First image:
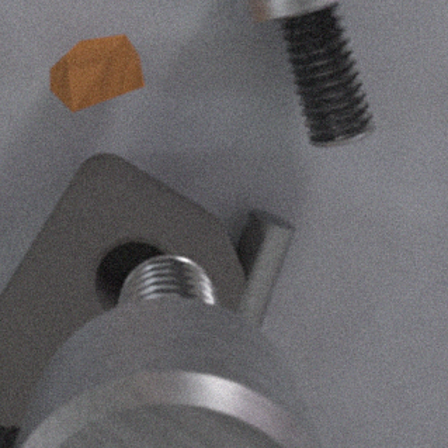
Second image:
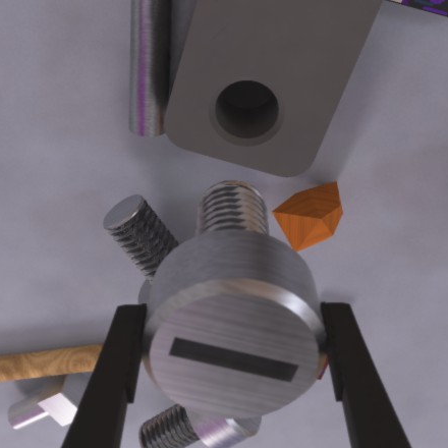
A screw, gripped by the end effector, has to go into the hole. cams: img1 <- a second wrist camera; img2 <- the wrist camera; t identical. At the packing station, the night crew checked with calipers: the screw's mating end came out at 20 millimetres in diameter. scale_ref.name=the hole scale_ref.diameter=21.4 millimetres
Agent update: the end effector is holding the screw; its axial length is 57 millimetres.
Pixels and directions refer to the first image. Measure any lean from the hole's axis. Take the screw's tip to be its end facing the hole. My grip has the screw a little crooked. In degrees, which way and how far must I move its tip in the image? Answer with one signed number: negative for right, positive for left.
3°
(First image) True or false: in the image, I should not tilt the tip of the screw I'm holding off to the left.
False
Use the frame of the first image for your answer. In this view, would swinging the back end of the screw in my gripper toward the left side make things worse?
Yes
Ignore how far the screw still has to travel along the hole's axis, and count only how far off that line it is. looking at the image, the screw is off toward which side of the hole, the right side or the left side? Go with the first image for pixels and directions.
the right side
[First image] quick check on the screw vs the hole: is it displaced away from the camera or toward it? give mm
toward the camera, 11.8 mm
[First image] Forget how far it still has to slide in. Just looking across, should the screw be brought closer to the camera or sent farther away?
farther away
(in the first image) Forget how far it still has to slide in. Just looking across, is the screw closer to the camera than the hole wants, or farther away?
closer
